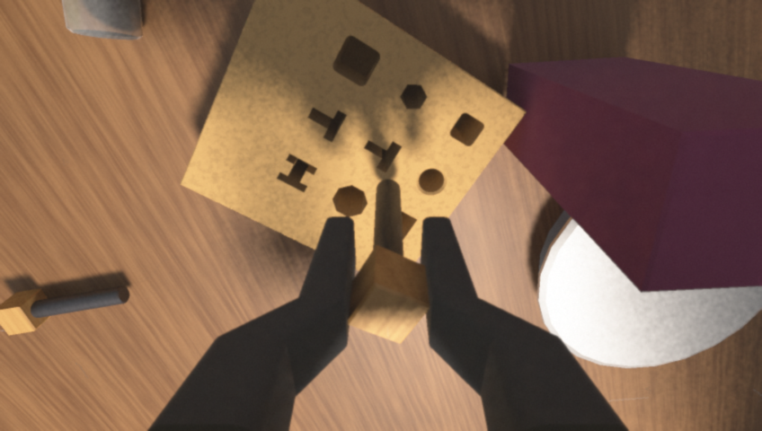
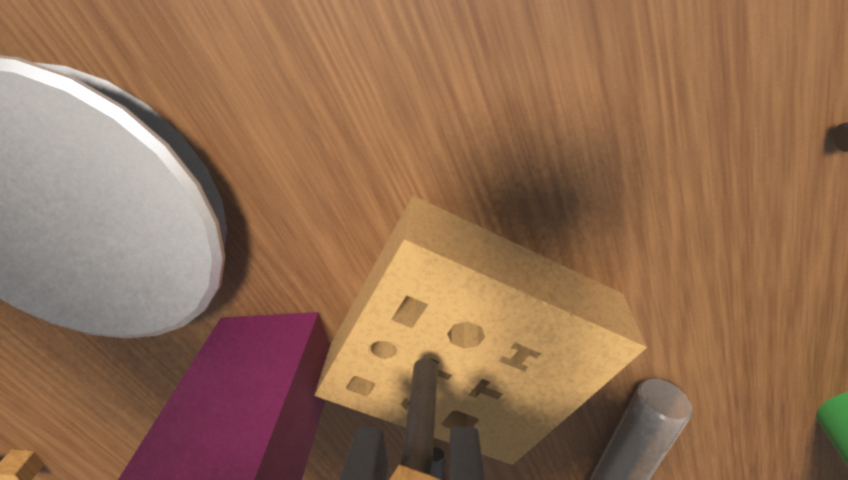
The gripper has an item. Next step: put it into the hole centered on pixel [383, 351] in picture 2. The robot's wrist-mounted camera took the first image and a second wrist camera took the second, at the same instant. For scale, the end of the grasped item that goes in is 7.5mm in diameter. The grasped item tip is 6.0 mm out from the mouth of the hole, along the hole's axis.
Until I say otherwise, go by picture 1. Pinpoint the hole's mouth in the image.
(431, 181)
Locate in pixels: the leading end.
(388, 189)
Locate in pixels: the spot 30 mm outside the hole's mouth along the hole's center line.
(443, 224)
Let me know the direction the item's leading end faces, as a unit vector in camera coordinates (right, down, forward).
[0.00, -0.53, 0.85]
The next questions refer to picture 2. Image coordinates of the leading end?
(425, 366)
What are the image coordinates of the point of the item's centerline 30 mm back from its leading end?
(417, 453)
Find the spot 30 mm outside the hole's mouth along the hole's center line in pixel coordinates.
(366, 439)
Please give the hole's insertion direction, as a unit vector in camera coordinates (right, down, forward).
[0.06, -0.55, 0.83]
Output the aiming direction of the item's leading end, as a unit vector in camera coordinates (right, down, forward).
[0.06, -0.45, 0.89]
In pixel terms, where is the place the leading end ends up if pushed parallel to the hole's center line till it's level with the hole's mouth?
(427, 351)
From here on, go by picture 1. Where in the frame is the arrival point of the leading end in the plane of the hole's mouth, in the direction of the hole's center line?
(388, 181)
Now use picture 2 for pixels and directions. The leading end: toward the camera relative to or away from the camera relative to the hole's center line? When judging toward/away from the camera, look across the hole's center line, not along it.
toward
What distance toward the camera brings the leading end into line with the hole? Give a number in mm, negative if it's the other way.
-2.9
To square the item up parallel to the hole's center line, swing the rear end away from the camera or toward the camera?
away
